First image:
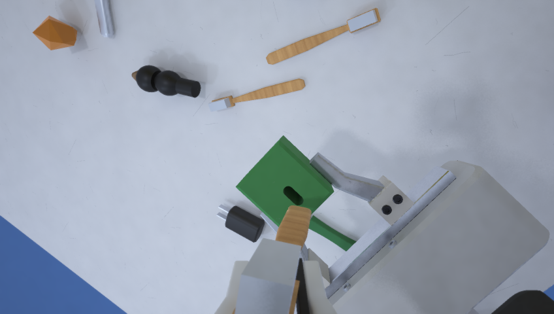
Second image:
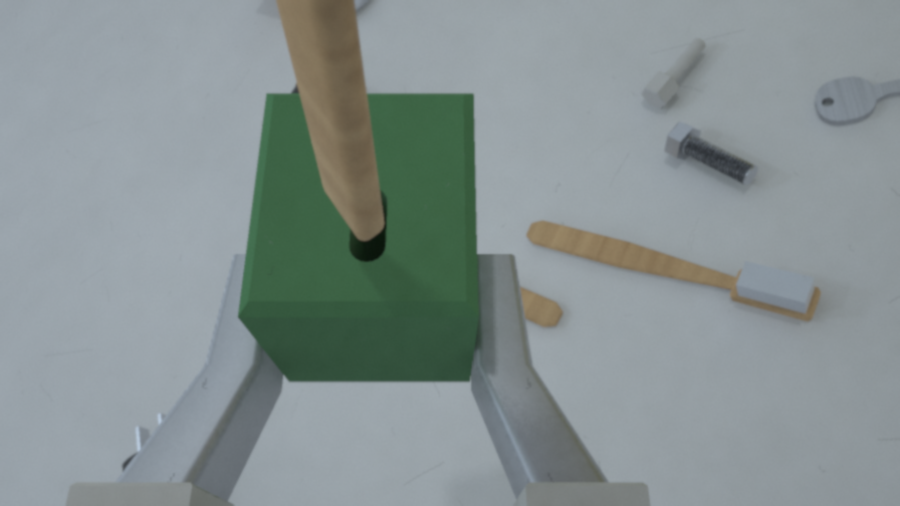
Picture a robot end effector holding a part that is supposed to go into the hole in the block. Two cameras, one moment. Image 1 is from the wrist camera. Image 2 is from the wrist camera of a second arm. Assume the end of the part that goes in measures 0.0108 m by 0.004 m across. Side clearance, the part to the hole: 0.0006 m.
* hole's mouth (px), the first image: (293, 195)
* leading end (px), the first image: (300, 209)
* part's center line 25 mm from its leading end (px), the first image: (295, 222)
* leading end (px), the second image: (356, 221)
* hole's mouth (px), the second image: (368, 223)
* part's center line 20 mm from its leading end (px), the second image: (335, 114)
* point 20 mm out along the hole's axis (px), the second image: (351, 145)
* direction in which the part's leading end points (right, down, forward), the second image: [0.00, 0.50, 0.87]
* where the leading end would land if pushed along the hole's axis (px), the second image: (365, 256)
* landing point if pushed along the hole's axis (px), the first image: (300, 203)

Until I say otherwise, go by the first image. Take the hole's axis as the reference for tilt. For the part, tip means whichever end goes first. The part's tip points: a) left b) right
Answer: b

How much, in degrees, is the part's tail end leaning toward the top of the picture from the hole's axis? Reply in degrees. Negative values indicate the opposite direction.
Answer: 4

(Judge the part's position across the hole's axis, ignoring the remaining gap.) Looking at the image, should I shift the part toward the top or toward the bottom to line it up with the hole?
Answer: Shift it toward the top of the image.

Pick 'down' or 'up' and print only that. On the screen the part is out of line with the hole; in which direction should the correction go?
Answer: up

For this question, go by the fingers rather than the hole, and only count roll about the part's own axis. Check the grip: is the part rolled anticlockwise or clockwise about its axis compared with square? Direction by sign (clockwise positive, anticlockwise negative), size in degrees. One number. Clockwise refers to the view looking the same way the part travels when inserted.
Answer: 10

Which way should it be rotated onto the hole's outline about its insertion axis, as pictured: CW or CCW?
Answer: CW

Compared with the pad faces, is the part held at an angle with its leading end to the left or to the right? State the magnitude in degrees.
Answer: right, 8°

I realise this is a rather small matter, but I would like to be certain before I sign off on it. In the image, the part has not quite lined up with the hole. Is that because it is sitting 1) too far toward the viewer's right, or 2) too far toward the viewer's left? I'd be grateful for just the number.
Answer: 1

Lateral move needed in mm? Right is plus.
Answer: -3.6 mm

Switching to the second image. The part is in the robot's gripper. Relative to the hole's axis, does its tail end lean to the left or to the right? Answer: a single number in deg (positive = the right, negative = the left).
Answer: 1
